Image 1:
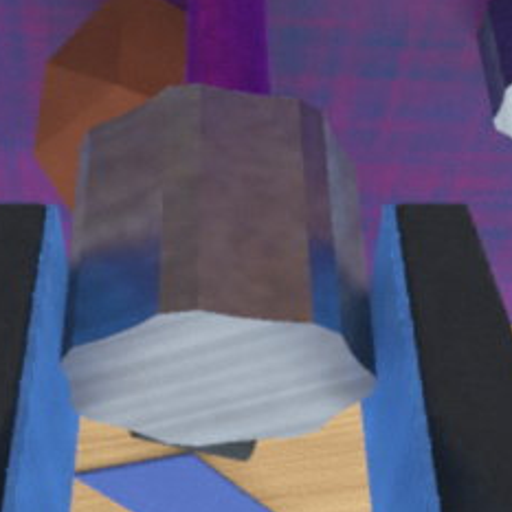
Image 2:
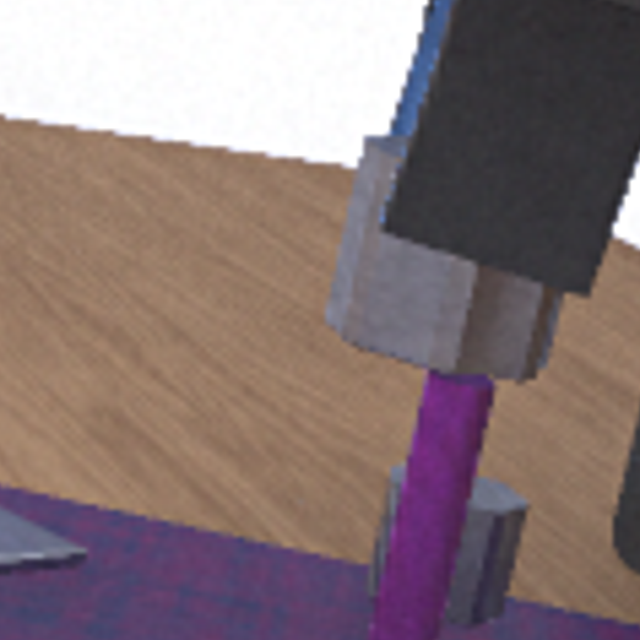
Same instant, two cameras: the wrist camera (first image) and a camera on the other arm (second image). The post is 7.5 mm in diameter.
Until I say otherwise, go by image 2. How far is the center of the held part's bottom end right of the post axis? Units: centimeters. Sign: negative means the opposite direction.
-0.3

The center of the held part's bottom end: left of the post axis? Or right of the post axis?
left

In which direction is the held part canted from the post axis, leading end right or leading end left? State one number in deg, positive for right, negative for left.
0

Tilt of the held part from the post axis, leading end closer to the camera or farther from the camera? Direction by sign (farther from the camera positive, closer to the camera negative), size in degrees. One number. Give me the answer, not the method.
0

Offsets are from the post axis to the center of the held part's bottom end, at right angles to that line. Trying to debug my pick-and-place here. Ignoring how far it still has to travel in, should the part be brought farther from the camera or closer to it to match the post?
Closer

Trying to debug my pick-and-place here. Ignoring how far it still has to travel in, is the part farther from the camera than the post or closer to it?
Farther
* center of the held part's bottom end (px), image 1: (215, 170)
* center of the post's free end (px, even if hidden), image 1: (228, 125)
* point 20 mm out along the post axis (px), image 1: (230, 336)
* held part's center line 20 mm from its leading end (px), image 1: (216, 385)
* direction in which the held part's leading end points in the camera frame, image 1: [-0.01, -0.79, 0.61]
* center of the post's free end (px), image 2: (462, 377)
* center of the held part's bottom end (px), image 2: (435, 347)
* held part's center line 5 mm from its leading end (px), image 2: (445, 302)
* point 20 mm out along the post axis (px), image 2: (503, 193)
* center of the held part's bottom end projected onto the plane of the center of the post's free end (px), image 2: (430, 369)
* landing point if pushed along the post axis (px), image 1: (215, 148)
